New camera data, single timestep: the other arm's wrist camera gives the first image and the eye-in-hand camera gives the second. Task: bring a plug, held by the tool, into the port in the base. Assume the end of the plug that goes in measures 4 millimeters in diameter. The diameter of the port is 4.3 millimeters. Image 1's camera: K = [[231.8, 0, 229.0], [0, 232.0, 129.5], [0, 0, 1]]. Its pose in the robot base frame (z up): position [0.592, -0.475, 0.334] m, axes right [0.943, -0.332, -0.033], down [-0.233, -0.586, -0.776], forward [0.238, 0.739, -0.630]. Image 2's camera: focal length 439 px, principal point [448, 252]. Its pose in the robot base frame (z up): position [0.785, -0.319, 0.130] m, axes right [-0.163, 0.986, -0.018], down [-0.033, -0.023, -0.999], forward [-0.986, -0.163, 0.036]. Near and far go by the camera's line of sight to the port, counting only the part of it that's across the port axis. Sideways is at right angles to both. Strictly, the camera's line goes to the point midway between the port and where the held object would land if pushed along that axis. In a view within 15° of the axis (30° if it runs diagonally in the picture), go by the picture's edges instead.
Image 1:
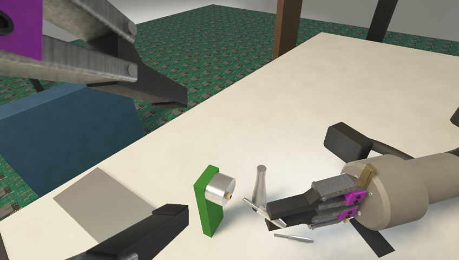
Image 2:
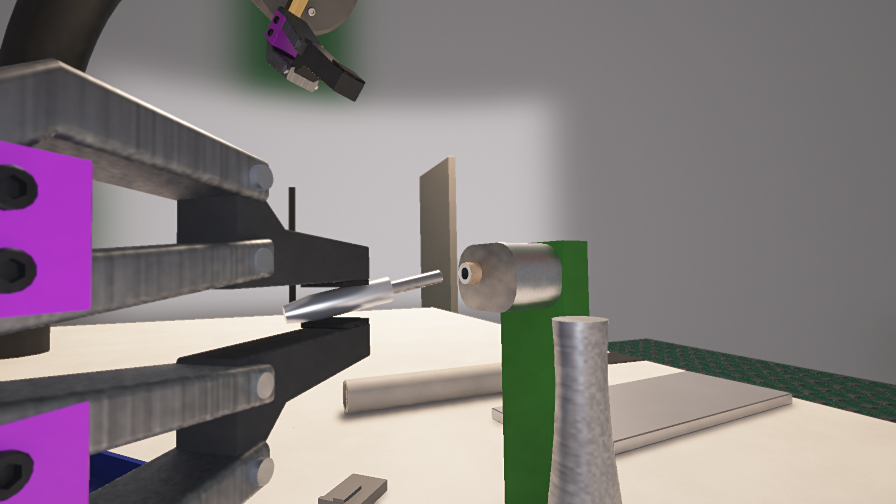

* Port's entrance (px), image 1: [230, 196]
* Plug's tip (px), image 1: [243, 198]
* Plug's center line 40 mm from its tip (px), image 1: [277, 221]
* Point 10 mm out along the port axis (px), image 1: [239, 200]
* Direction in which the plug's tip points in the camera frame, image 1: [-0.82, -0.47, 0.32]
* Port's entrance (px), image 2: [464, 273]
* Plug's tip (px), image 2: [441, 276]
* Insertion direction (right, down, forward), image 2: [0.83, 0.01, 0.56]
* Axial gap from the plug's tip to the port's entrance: 12.6 mm
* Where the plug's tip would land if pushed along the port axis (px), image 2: [472, 275]
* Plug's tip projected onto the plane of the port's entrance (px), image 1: [232, 194]

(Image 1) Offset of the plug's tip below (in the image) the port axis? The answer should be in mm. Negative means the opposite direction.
-3.3

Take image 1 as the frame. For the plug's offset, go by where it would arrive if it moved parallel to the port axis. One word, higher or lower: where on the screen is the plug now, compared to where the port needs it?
higher

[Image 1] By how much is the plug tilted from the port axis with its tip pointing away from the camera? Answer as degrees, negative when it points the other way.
-6.2

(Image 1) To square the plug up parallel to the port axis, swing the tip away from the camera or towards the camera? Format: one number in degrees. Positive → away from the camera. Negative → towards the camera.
+6.2

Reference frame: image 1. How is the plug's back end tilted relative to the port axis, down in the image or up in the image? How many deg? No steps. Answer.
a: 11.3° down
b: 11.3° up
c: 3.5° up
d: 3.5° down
a

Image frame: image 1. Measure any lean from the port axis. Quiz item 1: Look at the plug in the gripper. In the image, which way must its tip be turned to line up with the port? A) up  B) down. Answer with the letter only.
B

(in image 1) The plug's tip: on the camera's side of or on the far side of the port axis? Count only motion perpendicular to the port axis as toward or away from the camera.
Far side

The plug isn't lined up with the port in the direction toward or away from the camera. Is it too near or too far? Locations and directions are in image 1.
Too far
